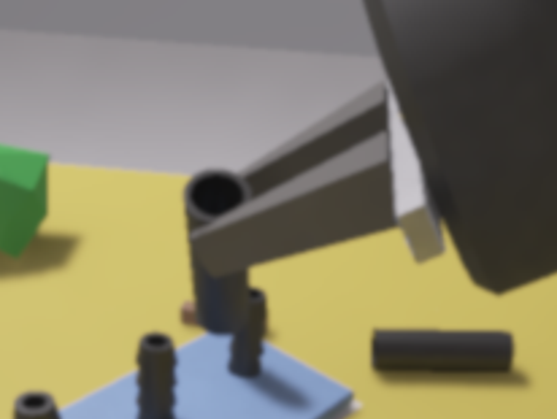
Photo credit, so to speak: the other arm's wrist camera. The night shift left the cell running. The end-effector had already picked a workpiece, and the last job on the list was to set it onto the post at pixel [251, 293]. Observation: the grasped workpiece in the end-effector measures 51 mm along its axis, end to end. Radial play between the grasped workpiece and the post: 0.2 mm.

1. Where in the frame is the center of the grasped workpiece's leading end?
[222, 313]

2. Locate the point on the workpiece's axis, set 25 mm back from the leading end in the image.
[219, 262]

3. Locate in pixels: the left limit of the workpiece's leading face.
[194, 311]

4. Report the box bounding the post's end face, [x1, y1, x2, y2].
[236, 285, 266, 301]

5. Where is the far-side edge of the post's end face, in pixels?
[252, 285]

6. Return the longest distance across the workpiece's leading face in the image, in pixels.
55

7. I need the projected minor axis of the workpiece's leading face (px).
46

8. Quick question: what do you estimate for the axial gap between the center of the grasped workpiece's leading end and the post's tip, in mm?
4

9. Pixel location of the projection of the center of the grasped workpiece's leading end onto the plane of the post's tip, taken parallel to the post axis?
[221, 326]

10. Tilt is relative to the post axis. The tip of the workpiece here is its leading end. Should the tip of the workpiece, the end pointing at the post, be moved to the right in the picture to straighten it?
No

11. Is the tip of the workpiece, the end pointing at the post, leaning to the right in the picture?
Yes

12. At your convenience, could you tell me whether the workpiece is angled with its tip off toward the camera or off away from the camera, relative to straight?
Away

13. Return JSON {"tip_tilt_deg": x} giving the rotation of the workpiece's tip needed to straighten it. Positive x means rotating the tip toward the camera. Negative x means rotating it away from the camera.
{"tip_tilt_deg": 26}

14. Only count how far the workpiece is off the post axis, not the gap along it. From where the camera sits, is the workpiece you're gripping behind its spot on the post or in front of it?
In front

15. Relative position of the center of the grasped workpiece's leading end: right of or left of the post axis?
left

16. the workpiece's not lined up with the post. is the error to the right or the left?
to the left
